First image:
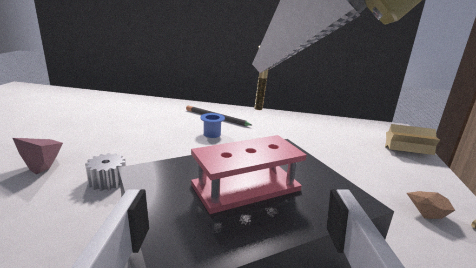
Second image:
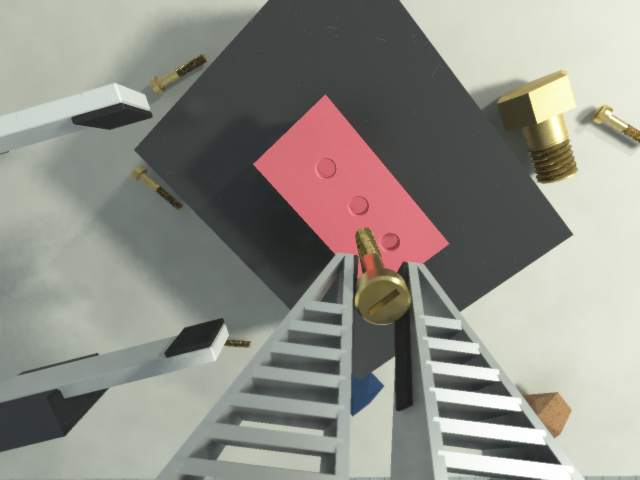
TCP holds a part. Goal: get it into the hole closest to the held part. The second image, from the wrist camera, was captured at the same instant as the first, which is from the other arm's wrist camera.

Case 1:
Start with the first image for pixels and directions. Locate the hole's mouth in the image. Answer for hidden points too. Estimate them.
[250, 150]

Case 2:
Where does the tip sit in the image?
[258, 109]

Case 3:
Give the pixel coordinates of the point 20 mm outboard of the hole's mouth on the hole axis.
[253, 120]

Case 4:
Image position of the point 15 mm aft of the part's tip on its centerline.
[261, 83]

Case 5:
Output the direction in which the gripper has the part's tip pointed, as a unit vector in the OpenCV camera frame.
[-0.11, 0.92, 0.37]

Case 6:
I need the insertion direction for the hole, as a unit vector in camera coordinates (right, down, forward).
[-0.06, 0.92, 0.40]

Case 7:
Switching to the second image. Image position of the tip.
[364, 235]

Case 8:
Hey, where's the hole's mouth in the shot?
[358, 206]

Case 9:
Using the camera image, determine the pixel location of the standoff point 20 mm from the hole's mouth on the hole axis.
[360, 221]

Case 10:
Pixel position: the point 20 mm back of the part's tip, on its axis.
[372, 266]

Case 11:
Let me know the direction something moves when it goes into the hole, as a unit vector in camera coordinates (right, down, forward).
[0.07, -0.29, 0.95]

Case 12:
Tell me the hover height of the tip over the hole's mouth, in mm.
27.0 mm

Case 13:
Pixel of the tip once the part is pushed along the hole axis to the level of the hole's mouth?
[360, 213]

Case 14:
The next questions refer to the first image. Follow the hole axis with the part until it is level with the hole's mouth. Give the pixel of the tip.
[254, 150]

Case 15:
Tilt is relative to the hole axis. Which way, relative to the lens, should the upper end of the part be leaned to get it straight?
Toward the lens

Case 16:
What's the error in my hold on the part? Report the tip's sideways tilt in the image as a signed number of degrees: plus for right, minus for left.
-3°

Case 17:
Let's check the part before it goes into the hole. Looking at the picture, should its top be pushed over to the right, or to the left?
Left

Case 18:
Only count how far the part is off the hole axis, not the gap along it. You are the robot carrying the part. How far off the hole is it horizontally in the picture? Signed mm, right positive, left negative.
+2.4 mm

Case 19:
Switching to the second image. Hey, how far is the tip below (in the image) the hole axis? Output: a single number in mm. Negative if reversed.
2.3

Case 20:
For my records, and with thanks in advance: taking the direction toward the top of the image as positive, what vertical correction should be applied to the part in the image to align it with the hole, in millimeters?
+2.3 mm

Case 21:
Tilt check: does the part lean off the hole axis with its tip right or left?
left

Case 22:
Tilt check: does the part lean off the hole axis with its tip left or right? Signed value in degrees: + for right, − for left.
-3
